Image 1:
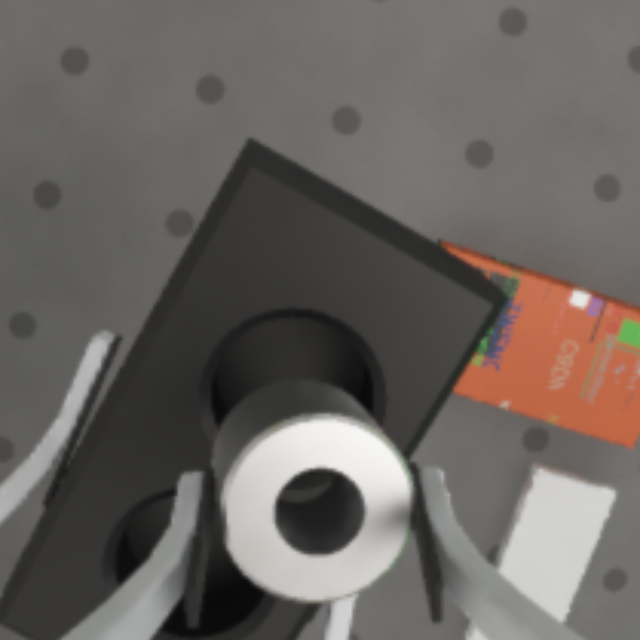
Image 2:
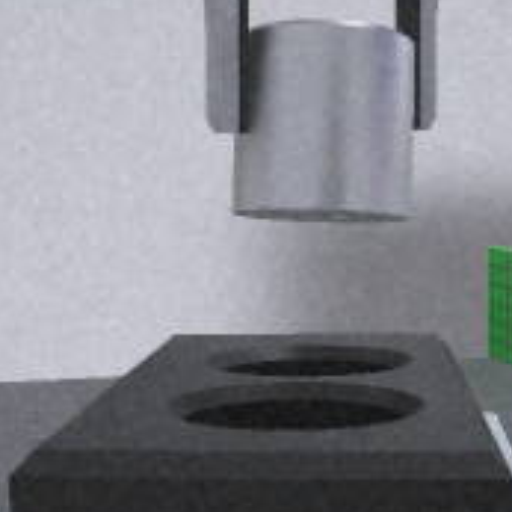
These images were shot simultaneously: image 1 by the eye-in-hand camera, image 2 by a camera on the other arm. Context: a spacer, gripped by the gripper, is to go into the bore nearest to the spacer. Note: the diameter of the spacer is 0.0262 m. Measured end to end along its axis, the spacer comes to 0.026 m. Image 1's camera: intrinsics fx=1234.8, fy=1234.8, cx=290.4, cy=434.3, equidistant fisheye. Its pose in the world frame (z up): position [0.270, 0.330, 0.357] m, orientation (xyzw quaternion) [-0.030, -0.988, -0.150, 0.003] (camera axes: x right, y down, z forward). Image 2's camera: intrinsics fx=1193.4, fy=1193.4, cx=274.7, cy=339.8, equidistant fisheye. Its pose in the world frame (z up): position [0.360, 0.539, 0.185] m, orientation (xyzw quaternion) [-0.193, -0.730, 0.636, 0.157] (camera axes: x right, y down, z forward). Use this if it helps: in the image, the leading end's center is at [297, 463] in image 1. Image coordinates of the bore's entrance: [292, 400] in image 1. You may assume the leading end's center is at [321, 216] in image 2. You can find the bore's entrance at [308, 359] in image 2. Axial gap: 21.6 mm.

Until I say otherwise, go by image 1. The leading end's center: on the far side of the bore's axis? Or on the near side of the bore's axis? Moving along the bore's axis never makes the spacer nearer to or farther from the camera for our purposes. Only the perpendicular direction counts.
Far side
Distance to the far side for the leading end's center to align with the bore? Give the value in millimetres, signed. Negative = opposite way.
-4
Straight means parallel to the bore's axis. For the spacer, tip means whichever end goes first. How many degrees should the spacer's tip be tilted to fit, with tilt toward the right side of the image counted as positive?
5°
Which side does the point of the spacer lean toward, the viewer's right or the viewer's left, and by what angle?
The viewer's left, 5°
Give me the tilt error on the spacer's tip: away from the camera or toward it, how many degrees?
Away from the camera, 4°
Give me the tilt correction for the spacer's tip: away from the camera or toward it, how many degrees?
Toward the camera, 4°
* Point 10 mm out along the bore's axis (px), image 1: [294, 417]
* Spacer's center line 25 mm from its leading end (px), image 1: [318, 509]
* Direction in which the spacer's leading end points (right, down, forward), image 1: [-0.11, -0.22, 0.97]
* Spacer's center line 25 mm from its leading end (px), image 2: [326, 48]
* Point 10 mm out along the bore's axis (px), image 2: [307, 293]
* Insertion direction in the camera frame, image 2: [0.01, 0.99, 0.13]
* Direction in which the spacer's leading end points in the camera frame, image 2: [-0.03, 1.00, 0.03]
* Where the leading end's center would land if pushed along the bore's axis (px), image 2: [322, 362]
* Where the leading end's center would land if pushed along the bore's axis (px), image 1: [294, 423]
